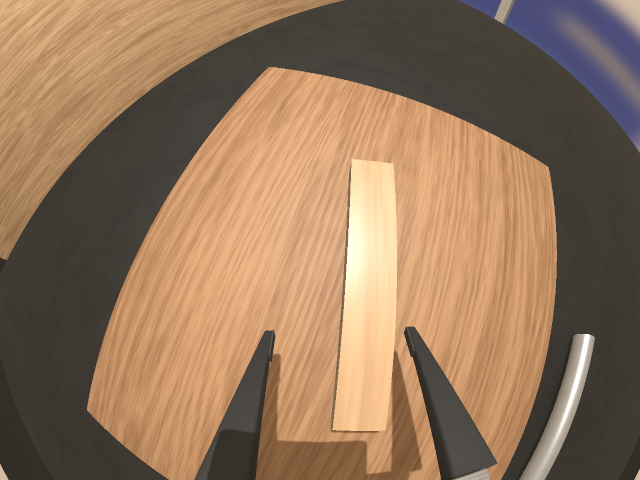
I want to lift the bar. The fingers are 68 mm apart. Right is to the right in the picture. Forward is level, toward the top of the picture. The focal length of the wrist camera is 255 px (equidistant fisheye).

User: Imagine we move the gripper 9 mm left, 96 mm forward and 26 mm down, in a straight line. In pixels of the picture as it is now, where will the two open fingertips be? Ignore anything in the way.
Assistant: (276, 194) and (369, 193)

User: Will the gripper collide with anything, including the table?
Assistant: Yes.

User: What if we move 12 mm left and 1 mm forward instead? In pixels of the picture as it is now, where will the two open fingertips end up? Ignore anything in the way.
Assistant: (251, 329) and (382, 328)

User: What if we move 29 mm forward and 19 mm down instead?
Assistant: (281, 284) and (392, 282)

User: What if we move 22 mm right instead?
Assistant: (318, 334) and (442, 325)

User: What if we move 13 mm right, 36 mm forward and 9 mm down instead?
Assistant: (302, 270) and (416, 268)

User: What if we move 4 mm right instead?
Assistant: (281, 333) and (411, 329)
